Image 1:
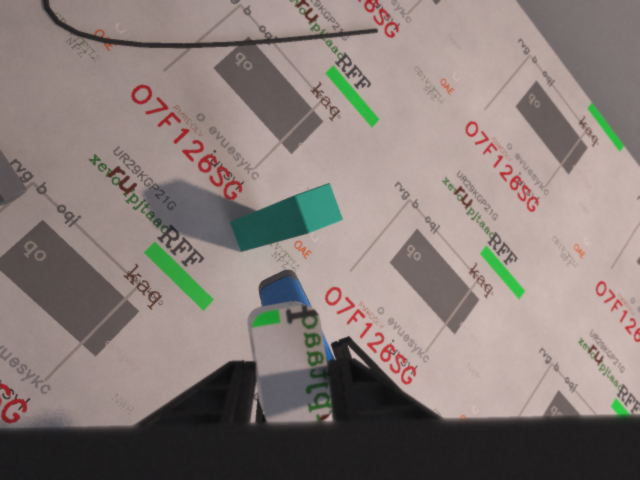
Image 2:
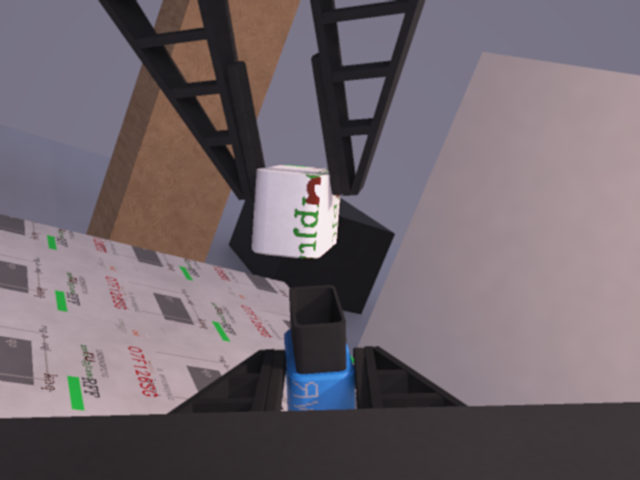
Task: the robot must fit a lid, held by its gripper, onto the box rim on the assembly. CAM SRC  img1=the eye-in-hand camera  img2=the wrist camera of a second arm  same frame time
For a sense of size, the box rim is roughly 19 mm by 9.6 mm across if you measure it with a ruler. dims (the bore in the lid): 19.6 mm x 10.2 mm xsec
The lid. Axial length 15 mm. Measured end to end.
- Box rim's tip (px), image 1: x=308, y=370
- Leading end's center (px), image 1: x=283, y=356
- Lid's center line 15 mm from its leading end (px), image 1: x=292, y=366
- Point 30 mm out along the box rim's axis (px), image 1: x=325, y=425
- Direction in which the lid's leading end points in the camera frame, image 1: [-0.16, 0.04, 0.99]
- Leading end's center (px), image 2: x=296, y=246
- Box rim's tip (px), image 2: x=315, y=304
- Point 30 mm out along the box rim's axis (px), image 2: x=310, y=152
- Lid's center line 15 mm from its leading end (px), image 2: x=301, y=172
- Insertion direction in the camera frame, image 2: [0.03, 0.95, 0.33]
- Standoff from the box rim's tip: 0.9 cm
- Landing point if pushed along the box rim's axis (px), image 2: x=297, y=288
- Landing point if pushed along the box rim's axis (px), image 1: x=281, y=343
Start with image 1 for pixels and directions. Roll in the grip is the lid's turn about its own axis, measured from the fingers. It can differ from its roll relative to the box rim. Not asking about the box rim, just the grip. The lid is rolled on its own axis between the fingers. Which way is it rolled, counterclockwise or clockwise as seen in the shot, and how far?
Counterclockwise, 8°
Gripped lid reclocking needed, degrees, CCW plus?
-8°
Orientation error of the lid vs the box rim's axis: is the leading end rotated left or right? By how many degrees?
Left, 5°
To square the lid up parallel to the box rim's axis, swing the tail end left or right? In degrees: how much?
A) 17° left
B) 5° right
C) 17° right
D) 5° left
D
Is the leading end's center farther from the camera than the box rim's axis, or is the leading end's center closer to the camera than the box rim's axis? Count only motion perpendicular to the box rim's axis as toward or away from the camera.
Closer
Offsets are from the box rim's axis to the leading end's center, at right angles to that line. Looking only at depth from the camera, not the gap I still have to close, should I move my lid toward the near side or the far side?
Toward the far side.
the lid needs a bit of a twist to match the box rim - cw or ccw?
ccw
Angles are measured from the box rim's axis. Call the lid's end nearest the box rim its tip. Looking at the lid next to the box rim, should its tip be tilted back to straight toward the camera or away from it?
Its tip should be tilted back toward the camera.
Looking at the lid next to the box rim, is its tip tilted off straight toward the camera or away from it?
Its tip is tilted off away from the camera.
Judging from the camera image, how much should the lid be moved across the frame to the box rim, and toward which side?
5 mm toward the right
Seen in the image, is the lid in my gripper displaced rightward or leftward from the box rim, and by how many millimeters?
Leftward, 5 mm
